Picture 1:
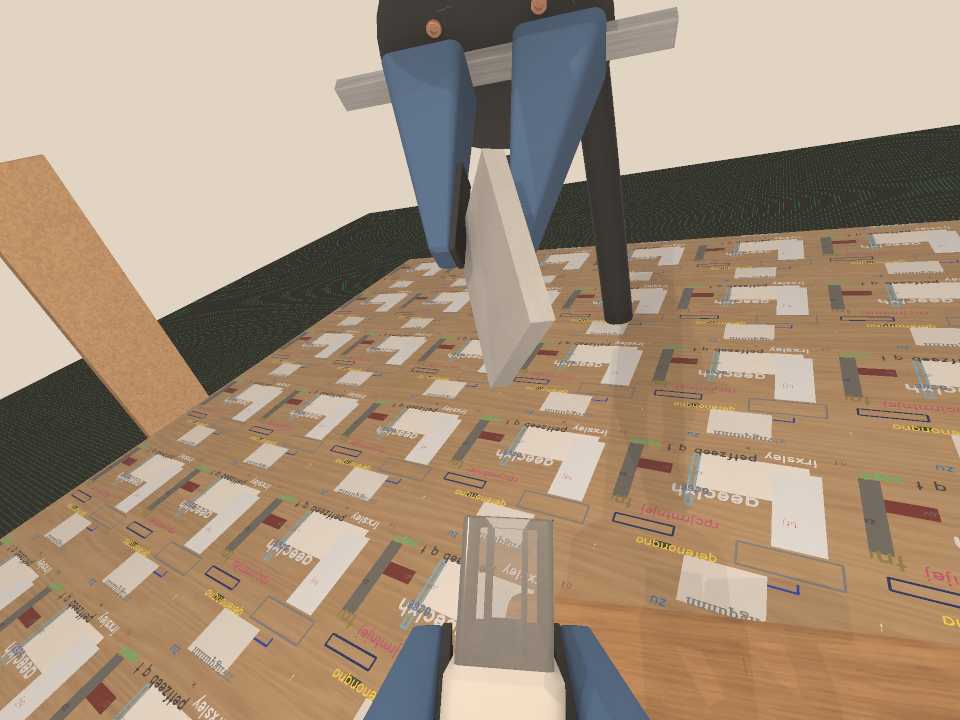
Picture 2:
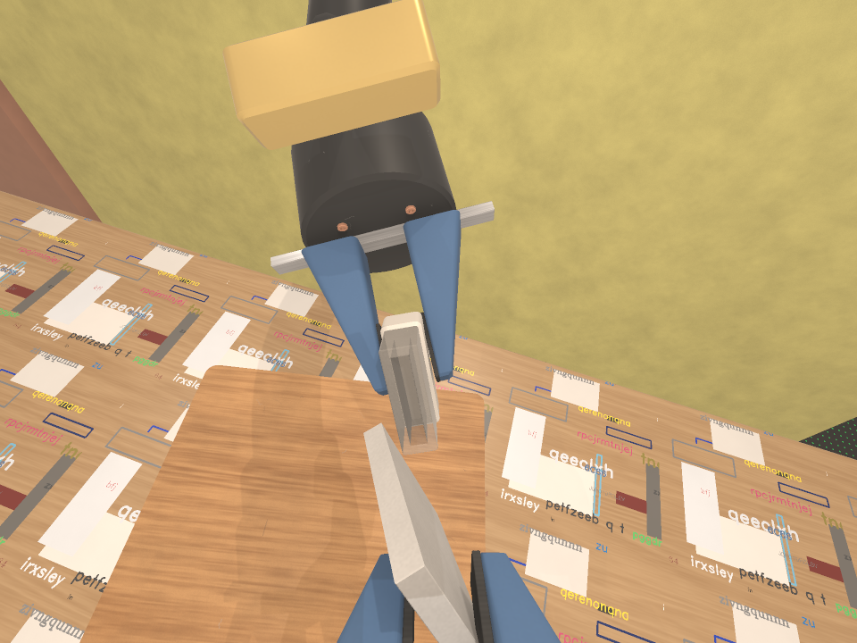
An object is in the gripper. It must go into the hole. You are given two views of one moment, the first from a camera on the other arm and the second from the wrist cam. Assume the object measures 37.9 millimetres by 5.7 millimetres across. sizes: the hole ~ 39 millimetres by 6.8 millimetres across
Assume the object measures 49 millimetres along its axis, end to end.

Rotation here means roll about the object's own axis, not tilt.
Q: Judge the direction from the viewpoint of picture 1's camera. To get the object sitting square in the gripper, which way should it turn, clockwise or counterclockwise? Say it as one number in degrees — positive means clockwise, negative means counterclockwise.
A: -26
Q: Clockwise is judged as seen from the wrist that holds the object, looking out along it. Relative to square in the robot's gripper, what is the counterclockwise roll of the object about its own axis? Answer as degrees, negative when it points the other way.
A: 26
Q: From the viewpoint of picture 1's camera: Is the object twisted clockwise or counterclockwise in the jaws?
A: Clockwise
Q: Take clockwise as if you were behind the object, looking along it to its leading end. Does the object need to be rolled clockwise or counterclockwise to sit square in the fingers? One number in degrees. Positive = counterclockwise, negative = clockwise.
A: -26
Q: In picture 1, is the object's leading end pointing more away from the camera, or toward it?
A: Toward
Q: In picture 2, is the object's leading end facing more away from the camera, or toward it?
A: Away
